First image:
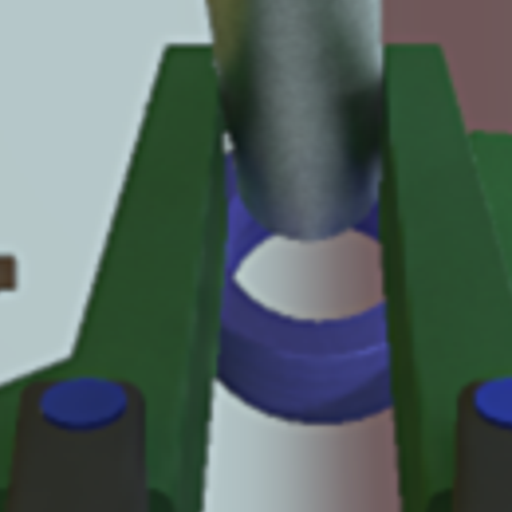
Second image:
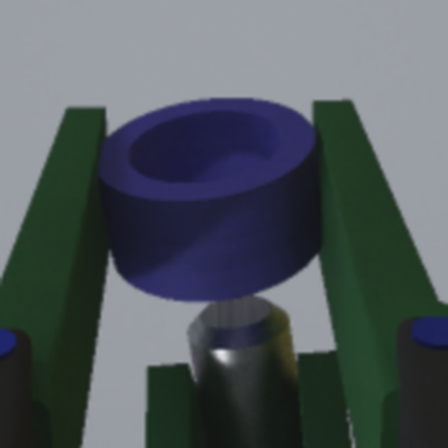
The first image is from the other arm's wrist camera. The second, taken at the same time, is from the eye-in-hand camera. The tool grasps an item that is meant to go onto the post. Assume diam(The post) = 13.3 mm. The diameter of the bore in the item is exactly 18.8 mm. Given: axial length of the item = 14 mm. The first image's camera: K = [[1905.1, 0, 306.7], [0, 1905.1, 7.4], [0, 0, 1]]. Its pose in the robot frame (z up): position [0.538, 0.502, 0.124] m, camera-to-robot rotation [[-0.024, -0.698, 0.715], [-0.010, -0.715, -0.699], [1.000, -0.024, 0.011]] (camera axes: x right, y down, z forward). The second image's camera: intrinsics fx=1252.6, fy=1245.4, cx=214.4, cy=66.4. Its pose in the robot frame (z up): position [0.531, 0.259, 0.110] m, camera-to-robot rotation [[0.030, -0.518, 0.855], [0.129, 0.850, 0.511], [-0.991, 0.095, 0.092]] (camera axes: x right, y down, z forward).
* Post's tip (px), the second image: (235, 311)
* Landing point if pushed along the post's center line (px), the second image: (230, 314)
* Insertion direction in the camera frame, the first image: [-0.04, -0.49, -0.87]
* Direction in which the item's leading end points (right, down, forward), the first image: [-0.01, -0.62, -0.79]
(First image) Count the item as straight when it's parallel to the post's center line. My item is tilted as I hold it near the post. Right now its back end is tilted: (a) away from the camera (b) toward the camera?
b
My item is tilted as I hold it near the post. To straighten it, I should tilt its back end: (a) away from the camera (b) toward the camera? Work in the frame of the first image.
a
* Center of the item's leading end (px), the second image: (218, 242)
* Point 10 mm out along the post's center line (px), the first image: (313, 225)
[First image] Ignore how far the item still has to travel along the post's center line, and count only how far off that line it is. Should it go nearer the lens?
No
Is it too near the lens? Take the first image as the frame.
Yes
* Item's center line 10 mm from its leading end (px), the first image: (320, 285)
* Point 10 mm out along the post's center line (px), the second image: (224, 239)
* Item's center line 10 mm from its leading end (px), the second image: (208, 172)
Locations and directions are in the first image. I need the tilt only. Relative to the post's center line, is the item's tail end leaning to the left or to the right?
Left
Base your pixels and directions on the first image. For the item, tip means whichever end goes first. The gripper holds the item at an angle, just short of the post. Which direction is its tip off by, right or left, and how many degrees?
Right, 2 degrees
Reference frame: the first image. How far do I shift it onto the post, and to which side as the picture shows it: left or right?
1 mm to the left
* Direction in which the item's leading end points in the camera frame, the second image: [0.13, 0.91, 0.39]
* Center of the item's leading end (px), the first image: (320, 233)
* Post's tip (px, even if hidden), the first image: (309, 182)
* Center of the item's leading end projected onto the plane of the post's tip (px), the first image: (317, 190)
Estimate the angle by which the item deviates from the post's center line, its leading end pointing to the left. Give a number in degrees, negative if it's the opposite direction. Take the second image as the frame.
1
